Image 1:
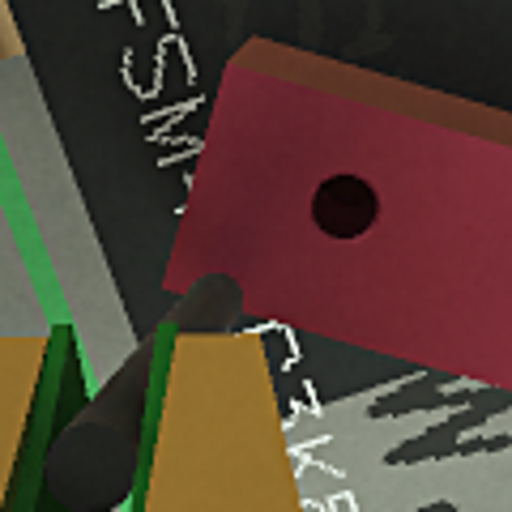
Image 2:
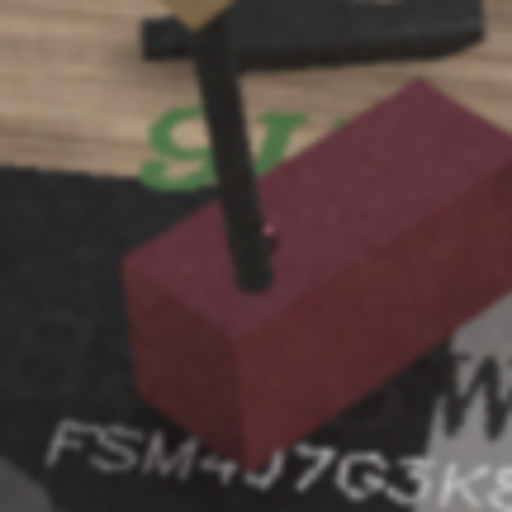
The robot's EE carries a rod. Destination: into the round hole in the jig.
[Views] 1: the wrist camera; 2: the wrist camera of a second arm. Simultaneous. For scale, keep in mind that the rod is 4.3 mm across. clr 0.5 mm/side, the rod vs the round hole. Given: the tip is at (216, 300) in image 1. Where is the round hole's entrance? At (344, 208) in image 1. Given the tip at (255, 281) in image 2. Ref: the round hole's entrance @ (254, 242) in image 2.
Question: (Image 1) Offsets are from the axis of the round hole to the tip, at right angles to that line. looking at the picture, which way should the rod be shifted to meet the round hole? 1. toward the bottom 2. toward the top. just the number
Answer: 2
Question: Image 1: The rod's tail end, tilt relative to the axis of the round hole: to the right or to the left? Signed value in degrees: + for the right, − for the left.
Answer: 0
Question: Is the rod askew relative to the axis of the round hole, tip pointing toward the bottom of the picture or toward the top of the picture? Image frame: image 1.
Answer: down
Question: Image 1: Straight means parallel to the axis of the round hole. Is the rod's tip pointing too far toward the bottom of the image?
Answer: Yes
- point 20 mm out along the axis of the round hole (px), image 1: (330, 268)
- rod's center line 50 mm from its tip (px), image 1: (98, 460)
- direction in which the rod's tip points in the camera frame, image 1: [-0.01, -0.03, 1.00]
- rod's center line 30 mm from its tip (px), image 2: (213, 52)
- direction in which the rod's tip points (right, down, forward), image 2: [0.09, 0.81, 0.58]
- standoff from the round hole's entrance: 4 mm
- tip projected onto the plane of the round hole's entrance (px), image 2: (257, 312)
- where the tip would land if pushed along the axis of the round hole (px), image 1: (222, 285)
